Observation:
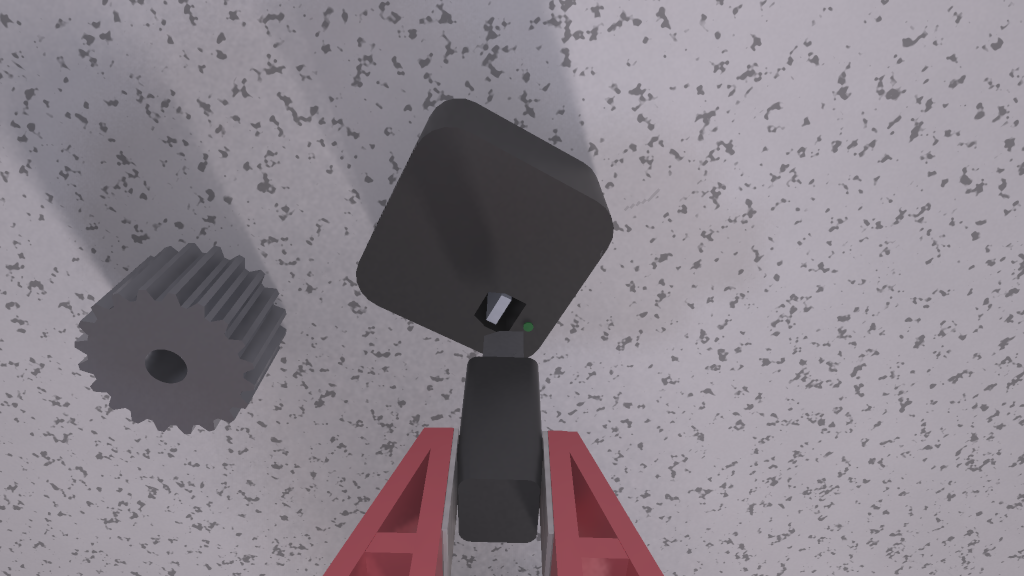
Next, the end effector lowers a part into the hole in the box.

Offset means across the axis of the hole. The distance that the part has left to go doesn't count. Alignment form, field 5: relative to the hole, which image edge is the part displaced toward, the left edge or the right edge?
Right edge

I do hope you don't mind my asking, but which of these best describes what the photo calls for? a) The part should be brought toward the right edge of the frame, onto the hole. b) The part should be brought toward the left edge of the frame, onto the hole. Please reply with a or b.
b

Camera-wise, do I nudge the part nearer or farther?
nearer

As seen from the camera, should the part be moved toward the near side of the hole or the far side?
near

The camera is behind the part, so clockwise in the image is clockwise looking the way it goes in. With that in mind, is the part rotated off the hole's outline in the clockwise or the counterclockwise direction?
It's rotated off in the counterclockwise direction.

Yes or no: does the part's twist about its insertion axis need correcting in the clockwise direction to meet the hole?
Yes
